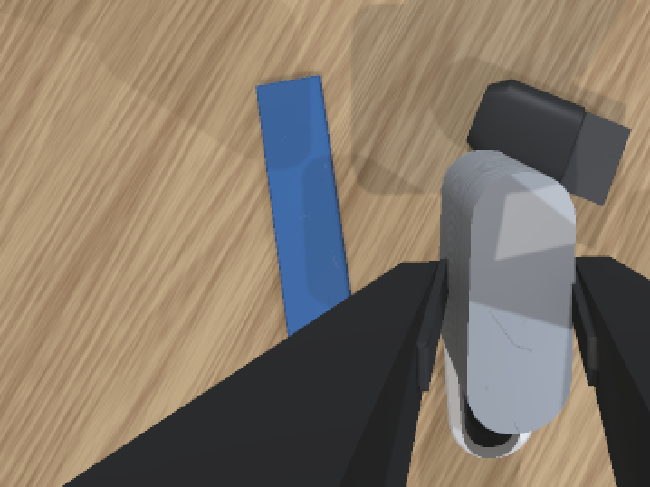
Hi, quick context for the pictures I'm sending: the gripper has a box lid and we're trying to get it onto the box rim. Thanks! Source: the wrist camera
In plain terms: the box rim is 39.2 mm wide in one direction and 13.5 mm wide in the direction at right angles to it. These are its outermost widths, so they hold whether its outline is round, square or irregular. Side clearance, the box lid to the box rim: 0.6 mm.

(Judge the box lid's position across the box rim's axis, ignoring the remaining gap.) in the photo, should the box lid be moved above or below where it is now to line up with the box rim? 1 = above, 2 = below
2
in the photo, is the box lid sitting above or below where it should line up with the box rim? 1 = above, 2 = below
1
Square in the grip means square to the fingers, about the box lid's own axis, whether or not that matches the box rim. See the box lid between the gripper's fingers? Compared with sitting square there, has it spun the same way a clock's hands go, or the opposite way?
It has spun the same way as a clock's hands, by 3°.
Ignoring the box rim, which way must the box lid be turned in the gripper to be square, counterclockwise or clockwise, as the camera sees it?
It must be turned counterclockwise in the gripper.
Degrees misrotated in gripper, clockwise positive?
+3°
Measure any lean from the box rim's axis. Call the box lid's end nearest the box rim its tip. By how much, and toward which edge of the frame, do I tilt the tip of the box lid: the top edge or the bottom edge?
5° toward the bottom edge
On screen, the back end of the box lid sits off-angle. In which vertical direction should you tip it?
Up
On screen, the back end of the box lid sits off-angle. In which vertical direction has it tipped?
Down
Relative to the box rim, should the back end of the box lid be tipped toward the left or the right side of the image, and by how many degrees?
Toward the left side, 14 degrees
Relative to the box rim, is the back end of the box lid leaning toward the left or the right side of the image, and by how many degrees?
Toward the right side, 14 degrees
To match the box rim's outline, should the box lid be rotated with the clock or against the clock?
against
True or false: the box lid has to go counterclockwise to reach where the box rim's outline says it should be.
True.
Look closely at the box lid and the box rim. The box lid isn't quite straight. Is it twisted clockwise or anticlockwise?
clockwise
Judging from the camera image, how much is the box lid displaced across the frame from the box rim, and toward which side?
0.9 mm toward the left
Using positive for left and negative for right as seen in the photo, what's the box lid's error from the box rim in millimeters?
+0.9 mm
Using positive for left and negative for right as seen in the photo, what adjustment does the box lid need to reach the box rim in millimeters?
-0.9 mm
